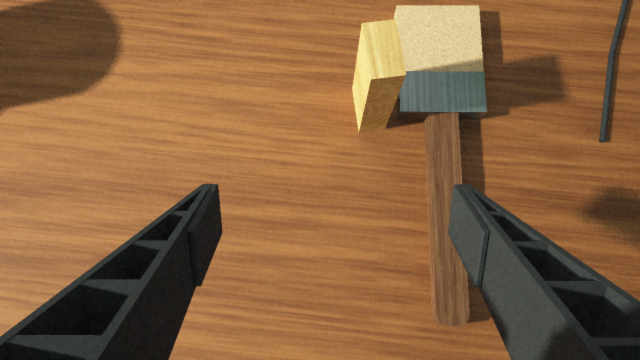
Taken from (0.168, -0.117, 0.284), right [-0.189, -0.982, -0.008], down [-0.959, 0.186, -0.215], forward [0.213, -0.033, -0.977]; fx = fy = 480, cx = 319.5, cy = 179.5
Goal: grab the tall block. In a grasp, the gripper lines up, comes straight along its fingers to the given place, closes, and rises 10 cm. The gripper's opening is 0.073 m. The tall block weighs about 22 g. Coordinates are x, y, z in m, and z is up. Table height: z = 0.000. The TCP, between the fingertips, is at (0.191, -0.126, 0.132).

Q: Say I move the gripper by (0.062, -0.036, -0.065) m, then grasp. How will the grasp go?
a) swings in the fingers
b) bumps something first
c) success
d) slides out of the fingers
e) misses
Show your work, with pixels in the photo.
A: Open fingertips: (304, 91) and (456, 91)
Their height above the table: 0.067 m
Way in: clear.
The fingers overlap it by 0.008 m from their tips.
Width at the pads: 0.016 m
Once gripped, the pads press on it head-on.
Weight: about 22 g
Center of mass: (375, 83)
The pads can hold that.
Answer: c
